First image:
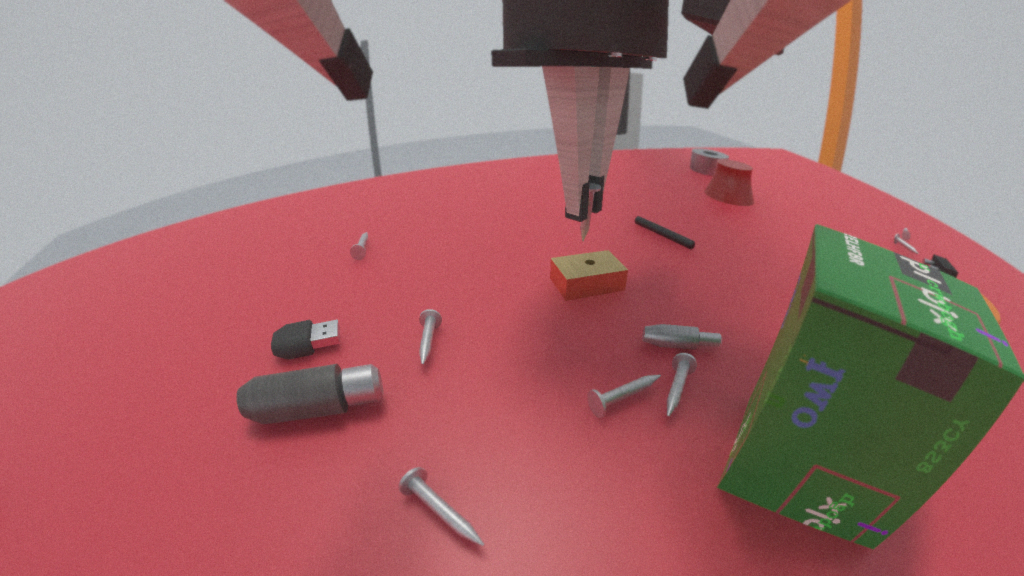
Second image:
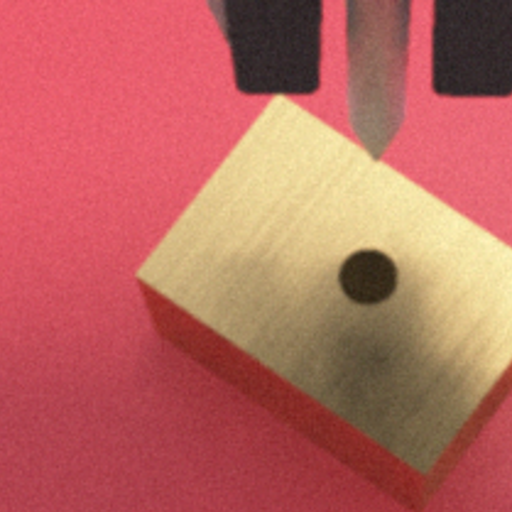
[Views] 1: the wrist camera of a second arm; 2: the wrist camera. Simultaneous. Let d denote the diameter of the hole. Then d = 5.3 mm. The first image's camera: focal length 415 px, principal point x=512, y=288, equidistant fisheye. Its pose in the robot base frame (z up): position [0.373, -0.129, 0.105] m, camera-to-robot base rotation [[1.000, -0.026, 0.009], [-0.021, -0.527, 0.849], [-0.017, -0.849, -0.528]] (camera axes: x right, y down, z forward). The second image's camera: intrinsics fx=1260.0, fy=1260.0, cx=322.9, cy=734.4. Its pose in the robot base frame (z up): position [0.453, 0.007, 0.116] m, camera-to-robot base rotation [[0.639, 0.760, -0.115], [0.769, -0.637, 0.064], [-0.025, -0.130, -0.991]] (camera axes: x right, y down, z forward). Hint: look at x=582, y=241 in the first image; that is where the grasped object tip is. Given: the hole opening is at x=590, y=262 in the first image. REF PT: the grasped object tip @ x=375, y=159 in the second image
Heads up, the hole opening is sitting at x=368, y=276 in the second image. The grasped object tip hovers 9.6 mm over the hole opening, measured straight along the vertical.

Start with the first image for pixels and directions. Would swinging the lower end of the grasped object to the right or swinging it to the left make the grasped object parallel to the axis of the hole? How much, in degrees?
Right, 3.7 degrees

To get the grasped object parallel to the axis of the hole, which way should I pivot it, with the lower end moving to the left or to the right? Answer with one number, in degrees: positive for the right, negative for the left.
3.7

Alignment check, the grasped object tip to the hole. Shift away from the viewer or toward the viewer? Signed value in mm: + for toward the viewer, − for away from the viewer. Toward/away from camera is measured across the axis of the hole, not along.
2.8

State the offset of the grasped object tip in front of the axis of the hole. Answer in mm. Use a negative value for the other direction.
-2.8

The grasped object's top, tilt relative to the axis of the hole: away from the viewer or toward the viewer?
Toward

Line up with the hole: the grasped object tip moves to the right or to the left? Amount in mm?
Right, 4.2 mm

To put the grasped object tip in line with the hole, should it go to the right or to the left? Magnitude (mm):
Right, 4.2 mm
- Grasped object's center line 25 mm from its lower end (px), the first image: x=589, y=192
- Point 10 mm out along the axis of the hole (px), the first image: x=591, y=243
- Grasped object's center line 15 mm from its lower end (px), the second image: x=377, y=47
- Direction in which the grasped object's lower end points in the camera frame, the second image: [0.03, 0.05, 1.00]
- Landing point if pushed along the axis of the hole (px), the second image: x=373, y=222
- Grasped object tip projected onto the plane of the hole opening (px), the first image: x=581, y=258
